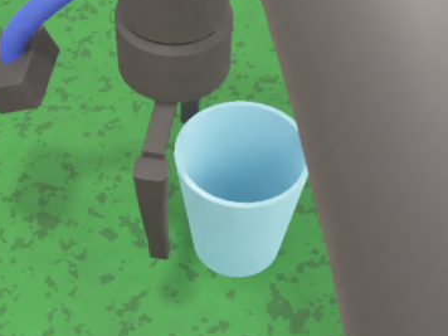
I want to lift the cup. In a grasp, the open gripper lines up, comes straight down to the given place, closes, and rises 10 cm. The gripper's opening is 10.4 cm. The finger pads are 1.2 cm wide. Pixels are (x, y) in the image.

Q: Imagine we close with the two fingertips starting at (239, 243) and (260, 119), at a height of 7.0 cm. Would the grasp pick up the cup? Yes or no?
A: Yes
